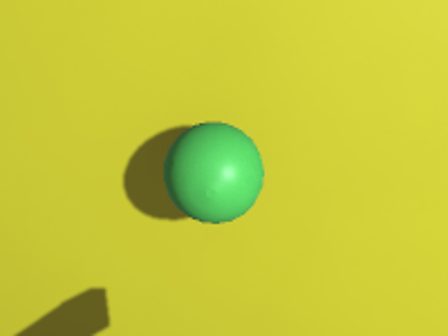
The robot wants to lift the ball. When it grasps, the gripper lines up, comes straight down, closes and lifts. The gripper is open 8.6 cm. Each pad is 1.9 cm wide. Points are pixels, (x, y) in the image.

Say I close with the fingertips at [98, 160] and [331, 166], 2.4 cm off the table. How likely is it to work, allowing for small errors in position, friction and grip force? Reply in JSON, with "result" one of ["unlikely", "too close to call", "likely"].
{"result": "too close to call"}
